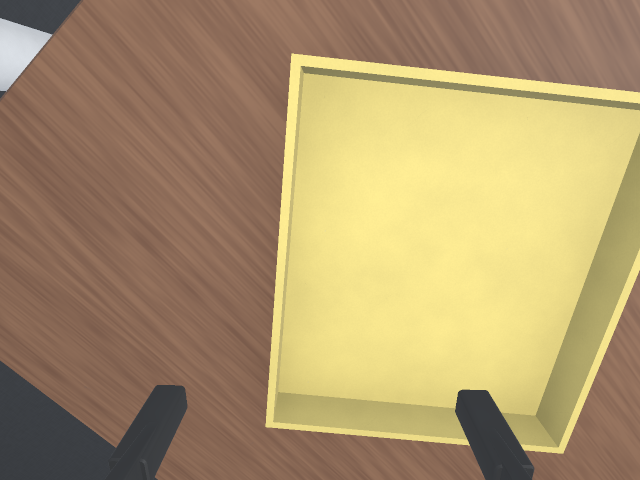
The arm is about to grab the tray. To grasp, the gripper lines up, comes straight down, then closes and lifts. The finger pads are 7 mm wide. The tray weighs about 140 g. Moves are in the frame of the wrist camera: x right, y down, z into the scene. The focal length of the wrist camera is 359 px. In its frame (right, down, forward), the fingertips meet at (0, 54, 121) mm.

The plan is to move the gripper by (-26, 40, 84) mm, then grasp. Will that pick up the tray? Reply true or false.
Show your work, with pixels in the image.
Open fingertips: (196, 401) and (354, 404)
Their height above the table: 18 mm
Way in: clear.
The fingers overlap it by 9 mm from their tips.
Width at the pads: 3 mm
Once gripped, the pads press on it head-on.
Weight: about 140 g
Center of mass: (439, 273), 118 mm horizontally from the middle of where it's gripped
The pads can hold that.
Answer: true

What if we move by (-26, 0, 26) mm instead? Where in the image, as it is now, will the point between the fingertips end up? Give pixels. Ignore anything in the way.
(258, 370)

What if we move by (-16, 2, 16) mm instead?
(280, 384)

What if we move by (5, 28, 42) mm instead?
(331, 419)

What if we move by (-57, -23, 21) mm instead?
(178, 318)
